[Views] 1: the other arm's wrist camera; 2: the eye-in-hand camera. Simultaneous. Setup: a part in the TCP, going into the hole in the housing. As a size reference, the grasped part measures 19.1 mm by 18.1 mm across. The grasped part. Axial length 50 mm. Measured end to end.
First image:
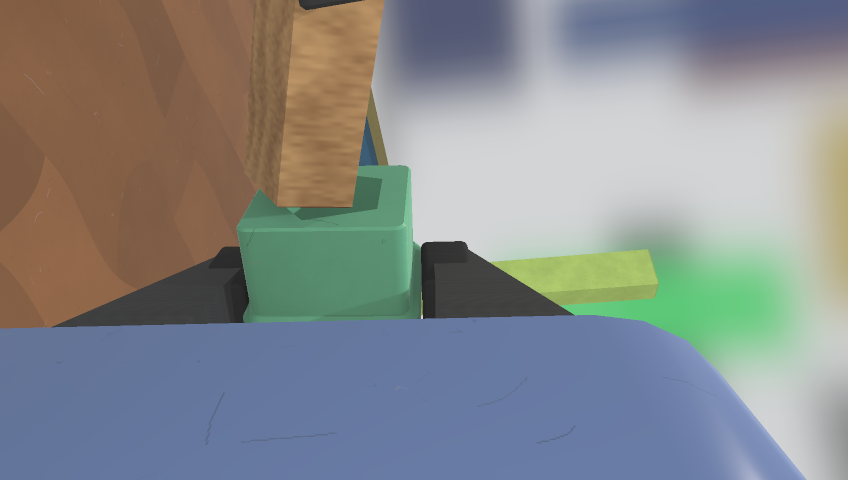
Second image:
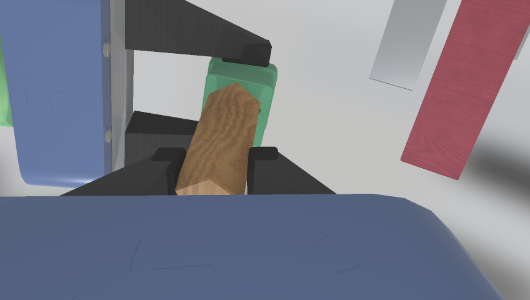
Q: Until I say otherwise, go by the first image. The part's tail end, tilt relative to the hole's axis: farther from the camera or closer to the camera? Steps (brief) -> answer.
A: If it were straight, the part would be seen about 67° from end-on
It's seen about 63° from end-on
Its tail end leans 67 - 63 = 4° closer to the camera, so its leading end points farther from the camera
=> Closer
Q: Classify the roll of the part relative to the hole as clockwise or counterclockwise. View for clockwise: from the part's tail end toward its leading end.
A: Counterclockwise
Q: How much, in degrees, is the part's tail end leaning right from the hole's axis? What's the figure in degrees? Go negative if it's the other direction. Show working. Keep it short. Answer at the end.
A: Leading end at (305, 185)
20 mm back along its center line: (318, 65)
If it were straight, that would be at (290, 62)
The difference has a component of 27.5 px right
At about 6.76 px/mm, that's 27.5 / 6.76 = 4.1 mm
Its tail end leans asin(4.1 / 20) = 12° that way, so its leading end points left
=> 12
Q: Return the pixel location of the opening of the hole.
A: (330, 193)
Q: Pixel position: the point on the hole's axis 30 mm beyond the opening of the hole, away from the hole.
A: (312, 4)
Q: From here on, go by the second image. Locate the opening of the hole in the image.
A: (234, 112)
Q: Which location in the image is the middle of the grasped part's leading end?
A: (234, 104)
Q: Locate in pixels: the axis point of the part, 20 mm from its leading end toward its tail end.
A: (225, 137)
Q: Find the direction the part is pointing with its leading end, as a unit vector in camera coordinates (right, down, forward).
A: [0.10, -0.63, 0.77]
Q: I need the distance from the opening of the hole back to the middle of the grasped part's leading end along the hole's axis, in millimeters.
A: 1.9
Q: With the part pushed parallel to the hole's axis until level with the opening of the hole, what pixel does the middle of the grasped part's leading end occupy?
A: (234, 102)
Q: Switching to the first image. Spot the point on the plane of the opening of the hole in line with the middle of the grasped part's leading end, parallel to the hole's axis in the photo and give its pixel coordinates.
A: (306, 195)
